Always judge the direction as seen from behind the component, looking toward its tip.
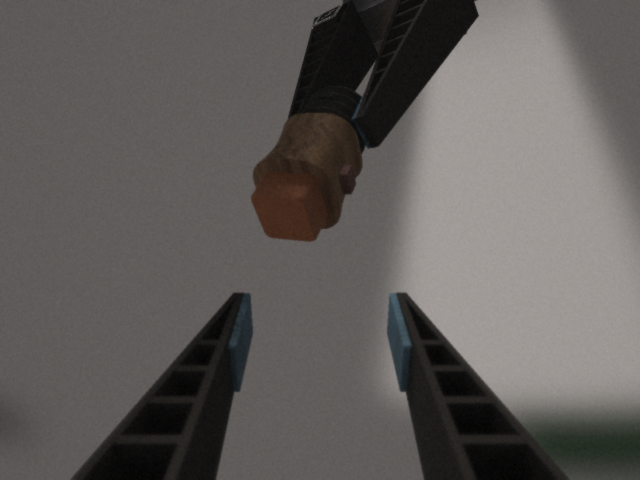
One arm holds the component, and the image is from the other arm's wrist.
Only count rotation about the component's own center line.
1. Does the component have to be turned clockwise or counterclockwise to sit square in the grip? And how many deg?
Clockwise, 17 degrees
